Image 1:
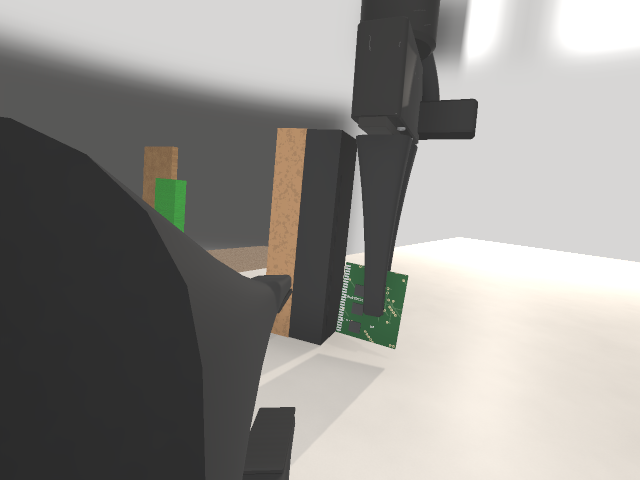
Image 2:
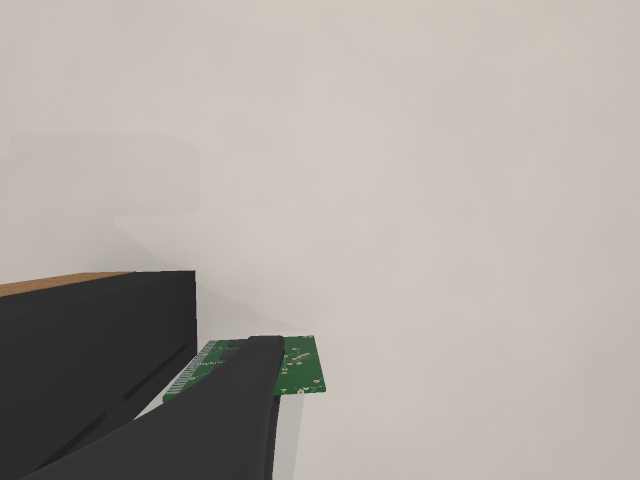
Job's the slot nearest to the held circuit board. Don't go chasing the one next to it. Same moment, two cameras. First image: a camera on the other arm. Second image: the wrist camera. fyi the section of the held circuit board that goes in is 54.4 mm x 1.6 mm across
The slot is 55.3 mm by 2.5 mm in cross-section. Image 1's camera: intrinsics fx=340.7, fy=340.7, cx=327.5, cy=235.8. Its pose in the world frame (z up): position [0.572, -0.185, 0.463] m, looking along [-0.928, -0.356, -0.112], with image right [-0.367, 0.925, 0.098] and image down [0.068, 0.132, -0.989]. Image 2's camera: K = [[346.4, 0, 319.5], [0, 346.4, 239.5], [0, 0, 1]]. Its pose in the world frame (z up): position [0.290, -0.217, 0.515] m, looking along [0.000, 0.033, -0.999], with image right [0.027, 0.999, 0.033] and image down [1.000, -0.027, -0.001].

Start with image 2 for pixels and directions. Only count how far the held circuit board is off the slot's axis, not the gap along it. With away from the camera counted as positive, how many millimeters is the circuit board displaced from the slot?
-1 mm

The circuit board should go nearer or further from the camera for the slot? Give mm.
Further, 1 mm.
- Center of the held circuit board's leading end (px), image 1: x=341, y=297
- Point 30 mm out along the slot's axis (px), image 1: x=367, y=304

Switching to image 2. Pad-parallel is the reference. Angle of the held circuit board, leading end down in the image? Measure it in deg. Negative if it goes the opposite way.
0.1
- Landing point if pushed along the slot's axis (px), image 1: x=329, y=294
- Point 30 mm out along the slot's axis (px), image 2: x=248, y=361
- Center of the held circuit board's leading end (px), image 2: x=190, y=364
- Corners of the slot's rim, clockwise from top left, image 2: x=123, y=395, x=190, y=339, x=190, y=344, x=123, y=404
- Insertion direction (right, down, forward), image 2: [-1.00, 0.03, -0.03]

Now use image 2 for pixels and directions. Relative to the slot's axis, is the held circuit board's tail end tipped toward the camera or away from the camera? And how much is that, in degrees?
Away, 2.6°

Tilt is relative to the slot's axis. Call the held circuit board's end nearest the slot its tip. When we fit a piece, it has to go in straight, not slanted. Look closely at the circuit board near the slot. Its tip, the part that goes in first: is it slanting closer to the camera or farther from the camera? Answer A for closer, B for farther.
A
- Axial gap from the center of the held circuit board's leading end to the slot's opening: 0.010 m
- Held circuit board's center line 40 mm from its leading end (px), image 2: x=302, y=358
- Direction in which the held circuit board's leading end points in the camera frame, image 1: [-0.92, -0.18, 0.35]
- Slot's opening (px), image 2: x=164, y=364
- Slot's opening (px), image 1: x=329, y=296
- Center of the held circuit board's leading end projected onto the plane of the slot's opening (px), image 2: x=163, y=365
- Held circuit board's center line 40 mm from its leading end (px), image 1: x=393, y=310

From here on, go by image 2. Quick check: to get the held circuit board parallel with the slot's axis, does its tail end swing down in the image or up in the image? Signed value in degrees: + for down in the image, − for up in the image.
1.0

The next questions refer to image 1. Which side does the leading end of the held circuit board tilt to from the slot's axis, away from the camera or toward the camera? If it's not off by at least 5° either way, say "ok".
ok
